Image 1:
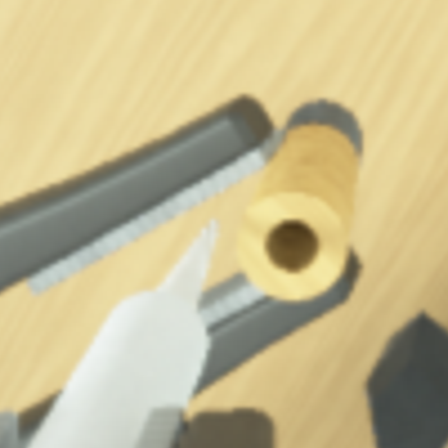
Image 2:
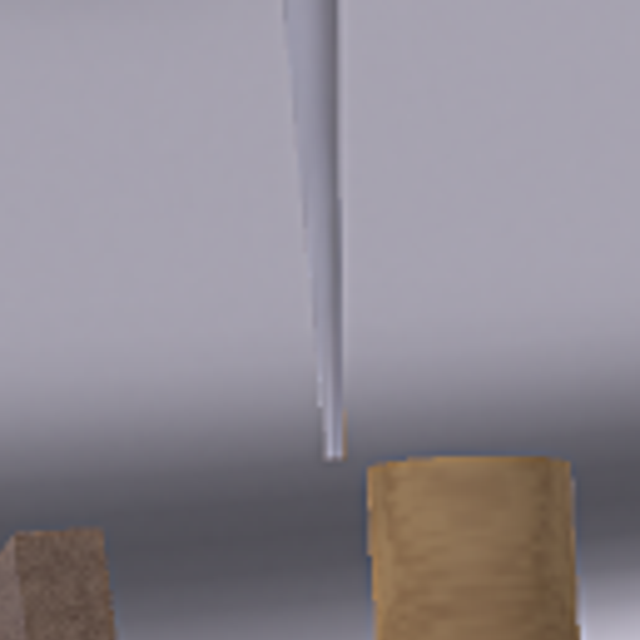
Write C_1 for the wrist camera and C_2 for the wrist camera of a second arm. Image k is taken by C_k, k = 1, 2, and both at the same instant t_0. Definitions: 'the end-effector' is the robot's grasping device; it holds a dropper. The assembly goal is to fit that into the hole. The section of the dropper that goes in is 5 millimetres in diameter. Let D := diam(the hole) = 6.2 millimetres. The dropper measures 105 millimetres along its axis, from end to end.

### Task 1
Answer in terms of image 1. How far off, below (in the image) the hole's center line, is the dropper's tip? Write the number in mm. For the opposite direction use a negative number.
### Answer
-2.7
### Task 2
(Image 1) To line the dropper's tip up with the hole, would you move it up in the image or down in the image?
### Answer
down
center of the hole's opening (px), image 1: [292, 246]
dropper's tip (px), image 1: [215, 223]
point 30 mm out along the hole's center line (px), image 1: [272, 313]
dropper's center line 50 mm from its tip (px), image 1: [155, 343]
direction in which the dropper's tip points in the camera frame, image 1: [0.00, -0.19, 0.98]
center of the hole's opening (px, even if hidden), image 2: [469, 467]
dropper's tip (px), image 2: [335, 460]
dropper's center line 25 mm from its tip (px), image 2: [311, 27]
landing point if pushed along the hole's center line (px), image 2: [335, 462]
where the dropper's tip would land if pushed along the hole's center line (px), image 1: [215, 222]
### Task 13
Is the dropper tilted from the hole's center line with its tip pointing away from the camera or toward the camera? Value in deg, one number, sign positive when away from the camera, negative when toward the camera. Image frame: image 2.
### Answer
0.0
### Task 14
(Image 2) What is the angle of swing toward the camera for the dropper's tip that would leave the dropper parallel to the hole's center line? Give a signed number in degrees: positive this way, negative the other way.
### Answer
0.0
